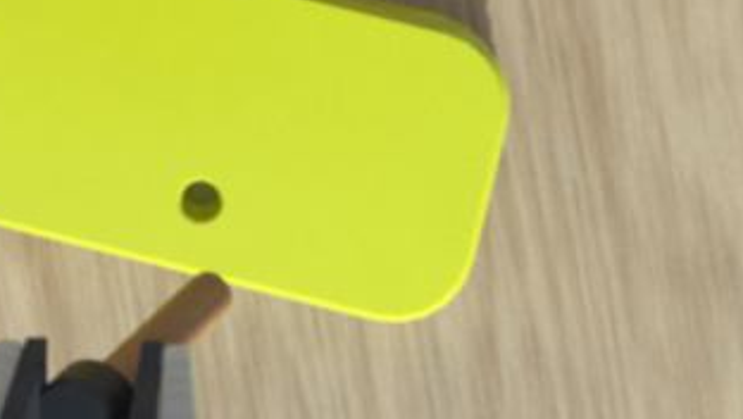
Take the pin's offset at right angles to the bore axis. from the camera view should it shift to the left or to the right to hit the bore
to the left
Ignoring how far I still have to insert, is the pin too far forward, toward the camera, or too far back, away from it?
It's too far forward.
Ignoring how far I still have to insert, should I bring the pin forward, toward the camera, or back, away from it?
I should bring it back.
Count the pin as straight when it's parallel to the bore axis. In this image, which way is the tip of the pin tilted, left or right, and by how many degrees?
Right, 20.6 degrees
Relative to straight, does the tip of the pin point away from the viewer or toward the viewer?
toward
